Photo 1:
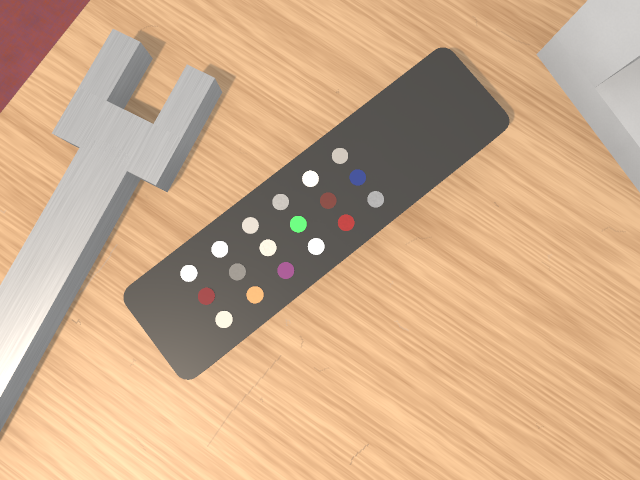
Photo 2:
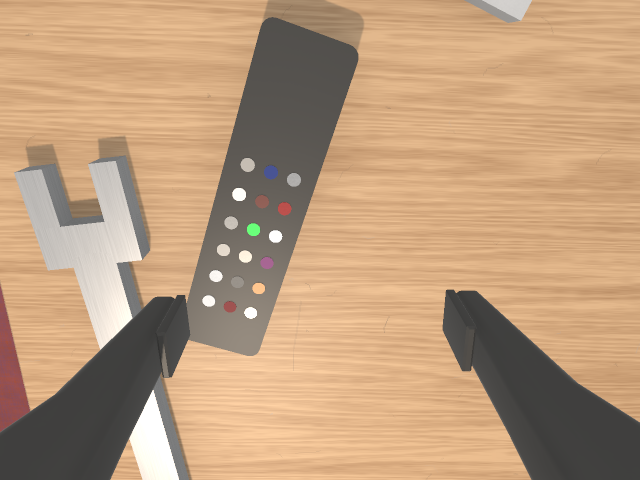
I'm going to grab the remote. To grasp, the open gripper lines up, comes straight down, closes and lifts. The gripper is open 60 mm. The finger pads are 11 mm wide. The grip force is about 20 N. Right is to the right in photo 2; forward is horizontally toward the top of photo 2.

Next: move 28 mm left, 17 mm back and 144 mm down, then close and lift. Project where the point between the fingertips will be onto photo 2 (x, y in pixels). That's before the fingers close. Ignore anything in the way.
(260, 205)

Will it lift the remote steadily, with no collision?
Yes
